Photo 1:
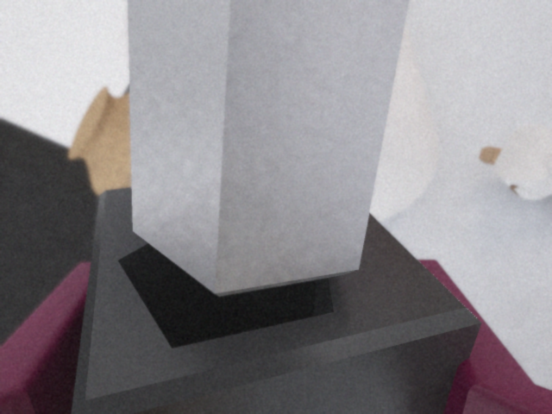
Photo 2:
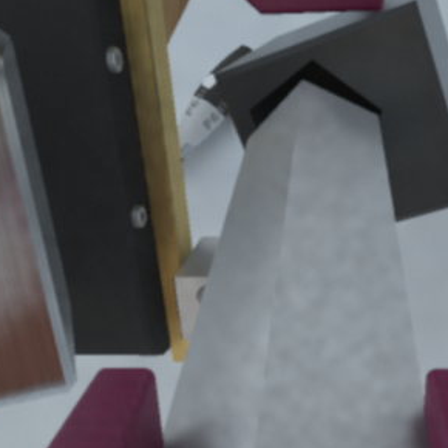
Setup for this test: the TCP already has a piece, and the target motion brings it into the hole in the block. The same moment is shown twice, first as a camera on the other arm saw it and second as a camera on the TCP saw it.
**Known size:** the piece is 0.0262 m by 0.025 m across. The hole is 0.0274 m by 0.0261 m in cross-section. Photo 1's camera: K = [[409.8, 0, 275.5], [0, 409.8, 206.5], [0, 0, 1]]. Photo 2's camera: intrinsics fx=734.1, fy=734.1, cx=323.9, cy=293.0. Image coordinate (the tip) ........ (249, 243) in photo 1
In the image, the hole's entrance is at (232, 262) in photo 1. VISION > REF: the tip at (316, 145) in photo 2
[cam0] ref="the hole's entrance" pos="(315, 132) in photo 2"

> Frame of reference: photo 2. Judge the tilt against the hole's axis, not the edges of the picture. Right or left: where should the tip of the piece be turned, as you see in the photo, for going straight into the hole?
right
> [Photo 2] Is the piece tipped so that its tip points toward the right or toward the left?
Its tip points toward the left.
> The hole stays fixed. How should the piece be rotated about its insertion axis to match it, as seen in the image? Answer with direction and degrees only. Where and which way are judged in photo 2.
clockwise 8 degrees
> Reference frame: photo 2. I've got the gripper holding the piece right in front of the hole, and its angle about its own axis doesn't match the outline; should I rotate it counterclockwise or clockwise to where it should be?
Rotate it 8° clockwise.
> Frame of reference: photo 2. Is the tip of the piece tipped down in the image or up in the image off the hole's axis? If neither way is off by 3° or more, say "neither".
Up
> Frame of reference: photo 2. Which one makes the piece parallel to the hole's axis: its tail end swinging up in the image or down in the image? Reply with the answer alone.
Up
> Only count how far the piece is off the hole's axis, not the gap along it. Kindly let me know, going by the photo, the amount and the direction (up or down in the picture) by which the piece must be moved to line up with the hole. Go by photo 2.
Up, 2.1 mm
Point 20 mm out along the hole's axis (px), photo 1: (224, 102)
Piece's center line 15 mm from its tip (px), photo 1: (259, 121)
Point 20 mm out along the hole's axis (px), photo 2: (295, 160)
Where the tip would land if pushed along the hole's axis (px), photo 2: (318, 142)
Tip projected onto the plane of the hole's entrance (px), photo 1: (250, 259)
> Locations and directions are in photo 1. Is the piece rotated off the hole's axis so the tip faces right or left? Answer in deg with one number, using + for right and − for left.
-6
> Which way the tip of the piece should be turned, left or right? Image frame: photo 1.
It should be turned to the right.
